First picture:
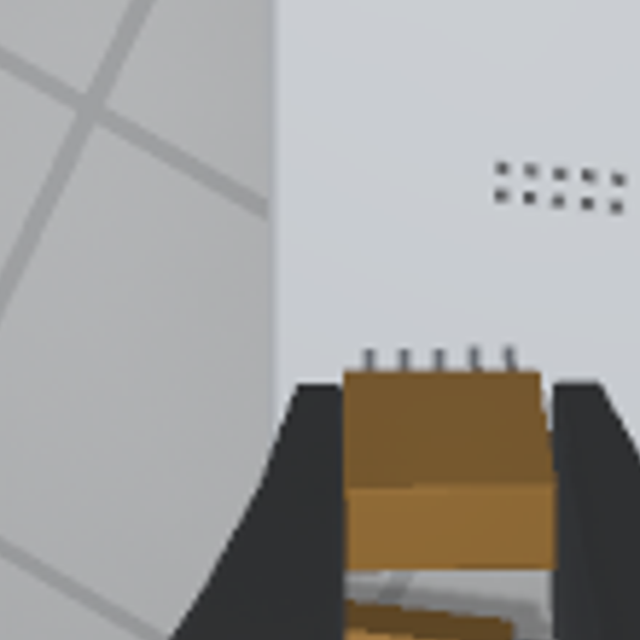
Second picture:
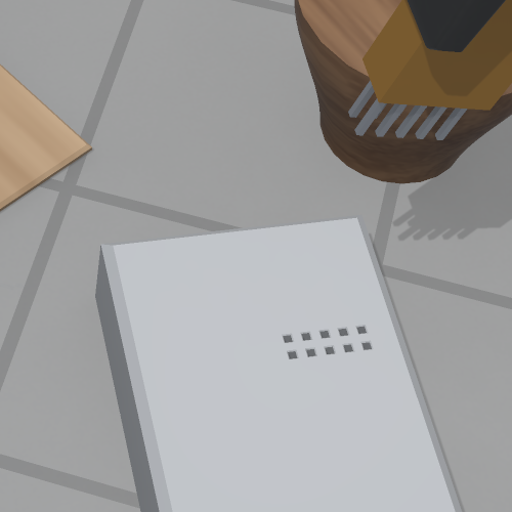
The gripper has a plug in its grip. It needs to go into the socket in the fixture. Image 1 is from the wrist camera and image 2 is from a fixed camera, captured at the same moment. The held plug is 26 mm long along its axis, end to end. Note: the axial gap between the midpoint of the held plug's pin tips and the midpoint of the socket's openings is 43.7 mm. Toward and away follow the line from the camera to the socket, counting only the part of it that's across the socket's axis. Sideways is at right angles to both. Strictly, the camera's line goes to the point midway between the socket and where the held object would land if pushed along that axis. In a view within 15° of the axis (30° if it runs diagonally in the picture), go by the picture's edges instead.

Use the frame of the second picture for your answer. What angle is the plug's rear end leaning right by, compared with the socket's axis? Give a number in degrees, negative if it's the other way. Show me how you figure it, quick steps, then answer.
Tip at x=395, y=126
10 mm back along its center line: x=439, y=66
If it were straight, that would be at x=416, y=65
The difference has a component of 22.7 px right
At about 9.7 px/mm, that's 22.7 / 9.7 = 2.3 mm
Its rear end leans asin(2.3 / 10) = 13° that way, so its tip points left
Answer: 13
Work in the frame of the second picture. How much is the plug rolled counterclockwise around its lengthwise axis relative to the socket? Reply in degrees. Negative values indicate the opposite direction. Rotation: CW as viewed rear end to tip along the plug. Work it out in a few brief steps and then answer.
Across its tip, its midline runs from x=352, y=123 to x=438, y=128
Matched to the socket, that would run from x=352, y=122 to x=438, y=129
So it's rolled about 1° counterclockwise
Answer: 1
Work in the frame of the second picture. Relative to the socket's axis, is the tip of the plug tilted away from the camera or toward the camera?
Toward
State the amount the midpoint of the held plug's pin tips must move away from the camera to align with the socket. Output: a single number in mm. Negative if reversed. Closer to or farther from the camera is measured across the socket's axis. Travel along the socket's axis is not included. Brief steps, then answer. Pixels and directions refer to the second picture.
The second picture: tip at x=395, y=126, socket at x=327, y=341
The first picture: tip at x=439, y=368, socket at x=559, y=187
Let g be the gap along the axis, d the offset away from the second picture's camera, and s the offset to the right in the second picture
s ≈ -0.6 mm
In the second picture it looks 25.0 mm out along the axis: 0.55 g + 0.83 d = 25.0
In the first picture it looks 15.8 mm out along the axis: 0.38 g - 0.92 d + 0.04 s = 15.8
Solving: g = 44.0 mm, d = 1.0 mm
Answer: -1.0
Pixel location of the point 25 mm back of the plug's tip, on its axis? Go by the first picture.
x=450, y=524
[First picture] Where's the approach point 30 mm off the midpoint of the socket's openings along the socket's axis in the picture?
x=481, y=314
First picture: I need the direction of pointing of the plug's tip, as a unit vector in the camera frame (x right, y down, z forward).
[0.00, -0.35, 0.94]
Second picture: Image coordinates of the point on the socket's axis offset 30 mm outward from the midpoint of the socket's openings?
x=373, y=207
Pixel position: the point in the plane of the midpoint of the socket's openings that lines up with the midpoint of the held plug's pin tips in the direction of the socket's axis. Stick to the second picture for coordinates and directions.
x=325, y=334
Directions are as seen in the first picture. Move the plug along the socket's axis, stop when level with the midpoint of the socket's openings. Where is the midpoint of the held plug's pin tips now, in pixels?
x=559, y=175
